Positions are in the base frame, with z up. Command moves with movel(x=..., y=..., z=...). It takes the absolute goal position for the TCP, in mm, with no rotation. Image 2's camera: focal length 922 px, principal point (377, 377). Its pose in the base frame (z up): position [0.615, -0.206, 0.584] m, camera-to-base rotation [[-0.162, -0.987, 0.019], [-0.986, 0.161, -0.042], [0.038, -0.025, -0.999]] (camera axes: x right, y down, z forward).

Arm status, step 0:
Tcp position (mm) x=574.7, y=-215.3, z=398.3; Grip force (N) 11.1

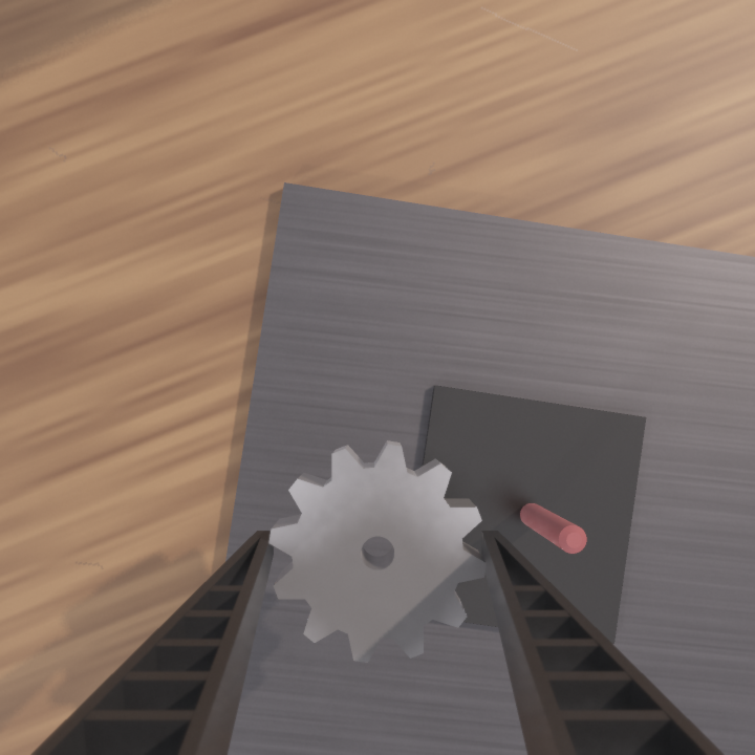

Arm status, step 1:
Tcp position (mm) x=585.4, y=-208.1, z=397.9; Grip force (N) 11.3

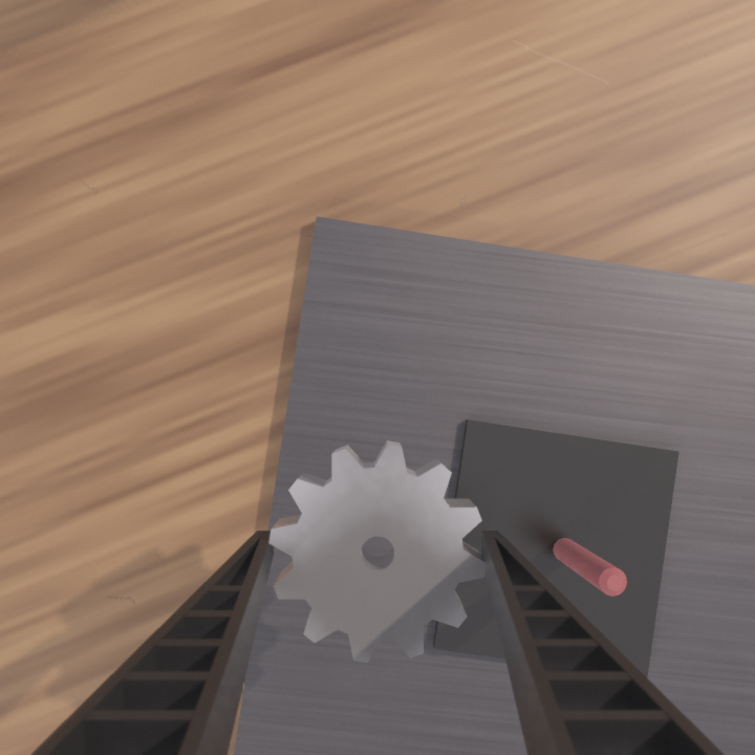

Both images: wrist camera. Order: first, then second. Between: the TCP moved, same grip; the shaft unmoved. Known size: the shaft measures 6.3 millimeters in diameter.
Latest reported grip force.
11.3 N
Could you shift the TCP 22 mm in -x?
movel(x=563.4, y=-208.1, z=397.9)
